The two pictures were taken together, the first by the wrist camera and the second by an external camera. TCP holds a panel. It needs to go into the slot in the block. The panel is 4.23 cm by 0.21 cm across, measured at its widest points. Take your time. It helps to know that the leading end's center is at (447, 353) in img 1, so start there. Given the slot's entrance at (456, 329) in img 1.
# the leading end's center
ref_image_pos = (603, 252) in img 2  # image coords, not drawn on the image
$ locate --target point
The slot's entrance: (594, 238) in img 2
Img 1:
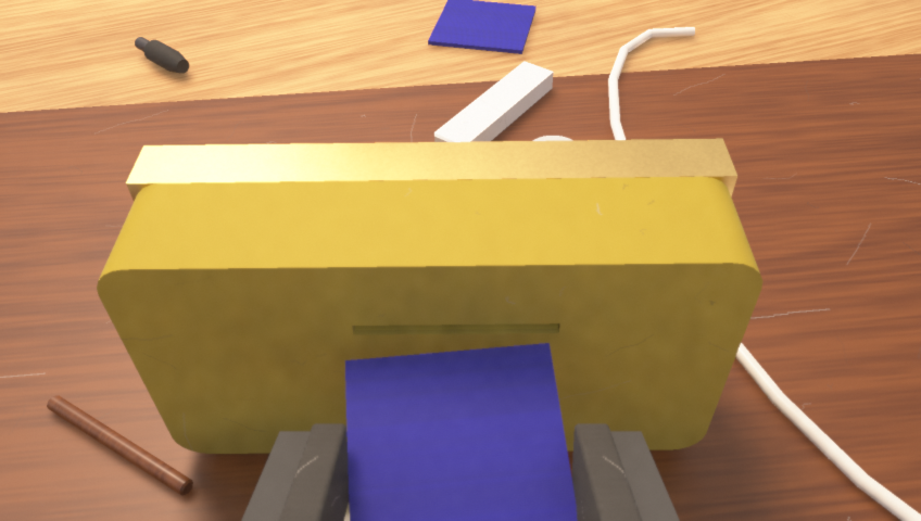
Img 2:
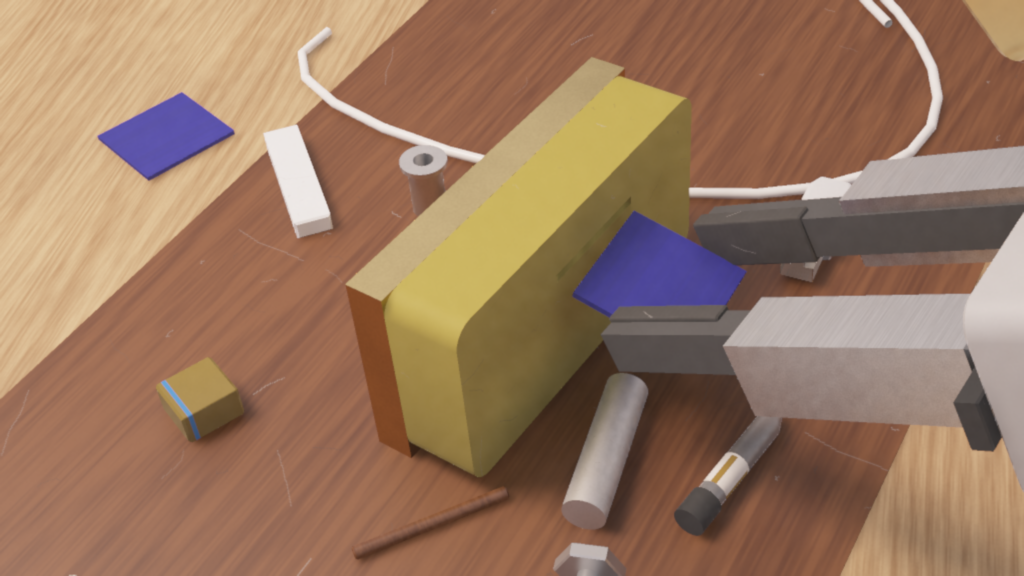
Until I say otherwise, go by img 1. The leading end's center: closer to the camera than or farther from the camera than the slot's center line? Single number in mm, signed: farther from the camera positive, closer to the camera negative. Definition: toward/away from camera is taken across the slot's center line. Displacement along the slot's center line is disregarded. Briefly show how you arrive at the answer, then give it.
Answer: Img 1: leading end at (447, 353), slot at (456, 329)
Img 2: leading end at (603, 252), slot at (594, 238)
Let g be the gap along the axis, d the offset away from img 1's camera, and s the offset to the right in img 1
s ≈ -1.6 mm
In img 1 it looks 4.9 mm out along the axis: 0.77 g + 0.64 d = 4.9
In img 2 it looks 3.0 mm across the axis (down is positive): 0.7 d - 0.71 s = 3.0
Solving: g = 4.2 mm, d = 2.7 mm
Answer: +2.7
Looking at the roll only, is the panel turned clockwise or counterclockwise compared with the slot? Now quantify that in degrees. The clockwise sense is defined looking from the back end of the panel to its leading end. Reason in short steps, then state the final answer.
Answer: Across its leading end, its midline runs from (345, 362) to (548, 344)
Matched to the slot, that would run from (345, 362) to (548, 343)
So it's rolled about 1° clockwise
Answer: clockwise, 1°
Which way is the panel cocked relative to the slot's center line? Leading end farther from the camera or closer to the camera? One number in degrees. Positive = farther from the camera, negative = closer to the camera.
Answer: -16
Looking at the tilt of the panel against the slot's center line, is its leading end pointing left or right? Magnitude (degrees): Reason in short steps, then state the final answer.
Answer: Leading end at (447, 353)
30 mm back along its center line: (462, 500)
If it were straight, that would be at (446, 485)
The difference has a component of 16.6 px right
At about 5.42 px/mm, that's 16.6 / 5.42 = 3.1 mm
Its back end leans asin(3.1 / 30) = 6° that way, so its leading end points left
Answer: left, 6°
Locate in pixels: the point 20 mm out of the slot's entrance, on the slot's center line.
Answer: (455, 410)
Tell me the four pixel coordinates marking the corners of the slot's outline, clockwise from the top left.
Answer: (352, 325), (560, 323), (558, 332), (353, 334)
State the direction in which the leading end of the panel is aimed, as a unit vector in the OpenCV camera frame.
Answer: [-0.10, -0.87, 0.48]
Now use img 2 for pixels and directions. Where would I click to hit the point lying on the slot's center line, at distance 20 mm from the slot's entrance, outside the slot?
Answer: (649, 260)
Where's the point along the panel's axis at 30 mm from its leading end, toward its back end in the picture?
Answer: (687, 298)
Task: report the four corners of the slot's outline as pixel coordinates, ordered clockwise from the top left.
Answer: (630, 196), (630, 203), (557, 282), (556, 275)
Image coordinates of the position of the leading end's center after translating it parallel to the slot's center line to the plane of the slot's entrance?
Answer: (592, 247)
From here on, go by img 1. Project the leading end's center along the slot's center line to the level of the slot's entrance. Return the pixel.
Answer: (448, 337)
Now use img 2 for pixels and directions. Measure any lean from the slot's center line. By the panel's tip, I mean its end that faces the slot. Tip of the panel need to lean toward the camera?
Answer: No
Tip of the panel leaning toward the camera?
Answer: Yes
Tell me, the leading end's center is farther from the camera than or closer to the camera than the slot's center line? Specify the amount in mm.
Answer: farther, 0.7 mm
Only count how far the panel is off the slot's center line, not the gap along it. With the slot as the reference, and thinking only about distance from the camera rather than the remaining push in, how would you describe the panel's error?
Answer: Further from the camera than the target
